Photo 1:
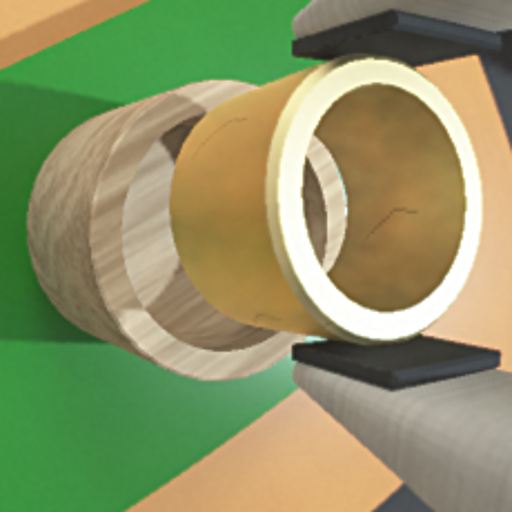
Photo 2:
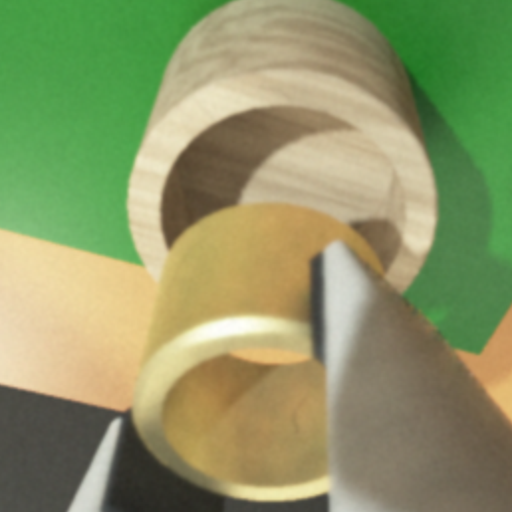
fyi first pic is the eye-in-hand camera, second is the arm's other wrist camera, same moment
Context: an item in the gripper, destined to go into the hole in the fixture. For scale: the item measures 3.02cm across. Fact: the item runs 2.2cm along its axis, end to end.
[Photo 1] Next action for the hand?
Tilt the item's tail end 3° toward the bottom of the picture, pivoting on its leading end. Move the item 3 mm toward the bottom of the picture and 2 mm further from the camera. Then slide it straight in.
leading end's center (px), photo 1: (275, 208)
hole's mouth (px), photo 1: (233, 231)
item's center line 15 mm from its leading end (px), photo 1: (349, 201)
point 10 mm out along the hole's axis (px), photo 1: (272, 233)
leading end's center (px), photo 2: (273, 299)
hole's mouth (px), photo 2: (282, 224)
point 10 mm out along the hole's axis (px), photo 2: (281, 263)
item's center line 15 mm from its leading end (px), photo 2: (268, 379)
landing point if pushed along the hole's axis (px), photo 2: (275, 245)
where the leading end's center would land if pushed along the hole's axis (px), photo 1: (223, 208)
